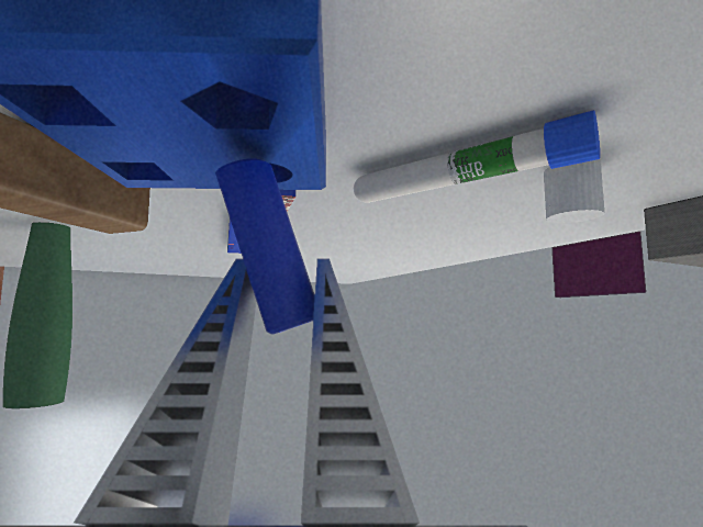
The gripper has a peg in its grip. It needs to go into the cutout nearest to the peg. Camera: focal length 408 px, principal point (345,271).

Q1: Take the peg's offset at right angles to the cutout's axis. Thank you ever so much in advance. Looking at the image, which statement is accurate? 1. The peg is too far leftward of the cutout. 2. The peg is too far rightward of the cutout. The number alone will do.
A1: 1
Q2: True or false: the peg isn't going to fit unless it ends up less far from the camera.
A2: False
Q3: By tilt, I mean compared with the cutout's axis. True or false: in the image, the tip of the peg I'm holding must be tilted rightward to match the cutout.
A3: True
